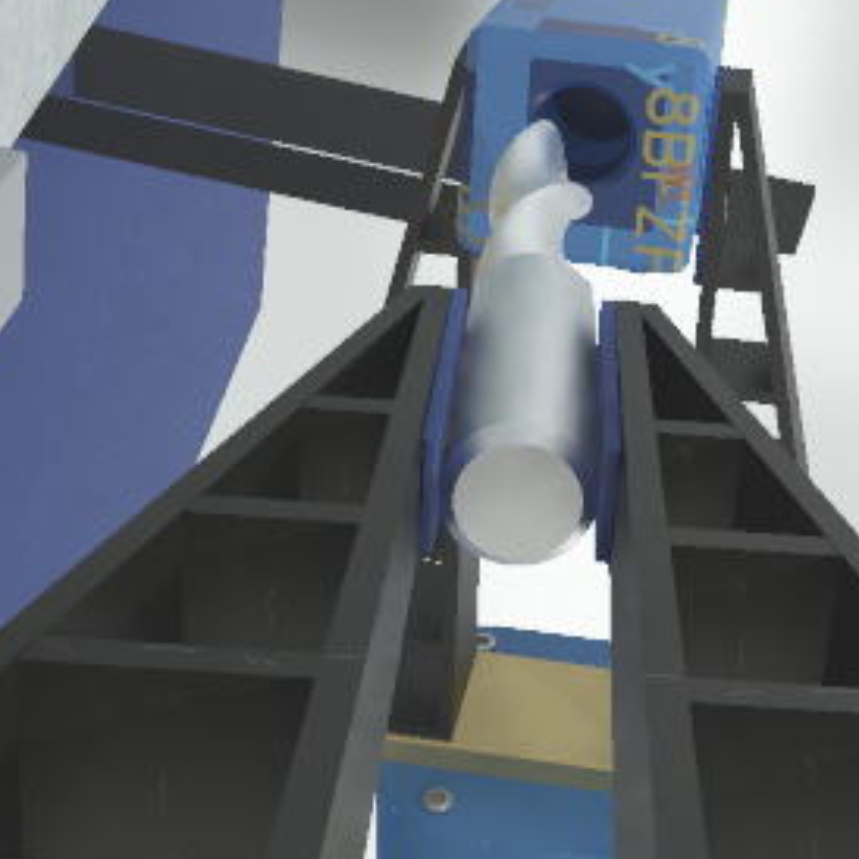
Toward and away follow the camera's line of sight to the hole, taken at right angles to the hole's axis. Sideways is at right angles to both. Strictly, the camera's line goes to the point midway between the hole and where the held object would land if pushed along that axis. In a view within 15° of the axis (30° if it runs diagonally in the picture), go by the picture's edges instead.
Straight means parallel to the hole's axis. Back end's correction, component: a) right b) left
b
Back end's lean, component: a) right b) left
a
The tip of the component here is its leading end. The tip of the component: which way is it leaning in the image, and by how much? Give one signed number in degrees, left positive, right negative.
7°
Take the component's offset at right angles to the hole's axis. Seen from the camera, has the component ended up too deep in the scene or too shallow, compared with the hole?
Too deep
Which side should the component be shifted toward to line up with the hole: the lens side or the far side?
the lens side
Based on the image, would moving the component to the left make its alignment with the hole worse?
Yes
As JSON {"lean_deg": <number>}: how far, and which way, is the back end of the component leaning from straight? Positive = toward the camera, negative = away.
{"lean_deg": 4}
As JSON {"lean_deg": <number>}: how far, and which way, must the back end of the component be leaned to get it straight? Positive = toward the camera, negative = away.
{"lean_deg": -4}
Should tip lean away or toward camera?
toward
